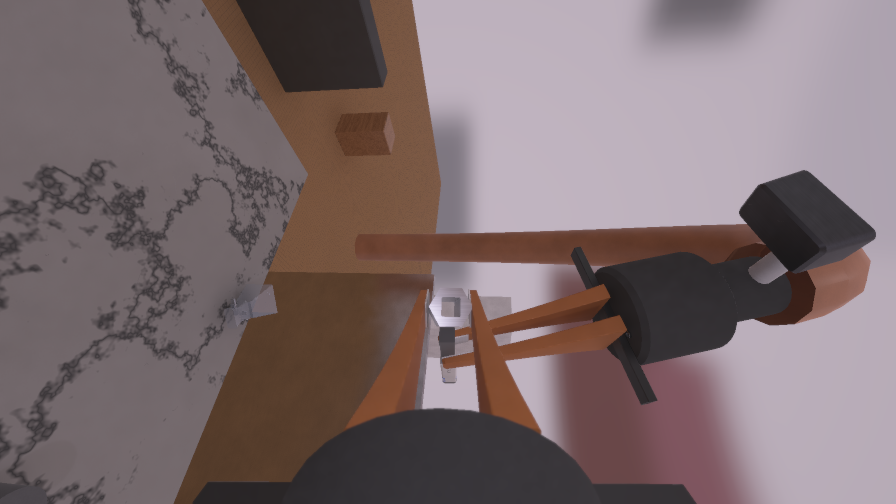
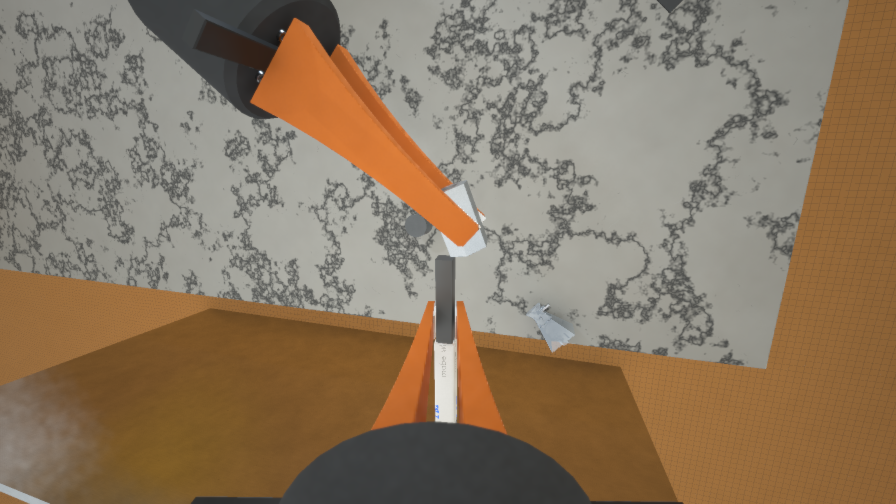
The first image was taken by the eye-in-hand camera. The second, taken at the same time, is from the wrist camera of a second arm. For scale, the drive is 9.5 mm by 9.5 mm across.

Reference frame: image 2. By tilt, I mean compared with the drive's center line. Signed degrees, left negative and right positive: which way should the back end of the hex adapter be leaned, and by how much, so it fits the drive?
+20°
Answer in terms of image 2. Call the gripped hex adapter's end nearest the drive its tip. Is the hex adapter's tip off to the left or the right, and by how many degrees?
The right, 20°
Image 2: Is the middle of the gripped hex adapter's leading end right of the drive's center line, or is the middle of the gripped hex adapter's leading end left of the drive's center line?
Right
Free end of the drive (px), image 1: (447, 334)
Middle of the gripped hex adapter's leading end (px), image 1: (446, 310)
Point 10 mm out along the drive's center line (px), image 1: (446, 328)
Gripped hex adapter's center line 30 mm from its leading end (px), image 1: (450, 307)
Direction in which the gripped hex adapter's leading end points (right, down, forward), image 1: [-0.08, 0.22, 0.97]
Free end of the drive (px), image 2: (445, 257)
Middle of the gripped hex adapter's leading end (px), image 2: (469, 248)
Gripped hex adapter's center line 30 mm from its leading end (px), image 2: (449, 195)
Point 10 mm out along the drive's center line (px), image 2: (445, 239)
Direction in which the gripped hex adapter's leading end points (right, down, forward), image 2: [0.35, 0.89, 0.28]
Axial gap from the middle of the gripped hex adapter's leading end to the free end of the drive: 5.6 mm
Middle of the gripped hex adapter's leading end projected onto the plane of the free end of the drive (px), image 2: (469, 258)
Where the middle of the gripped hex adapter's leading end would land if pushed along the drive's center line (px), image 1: (446, 313)
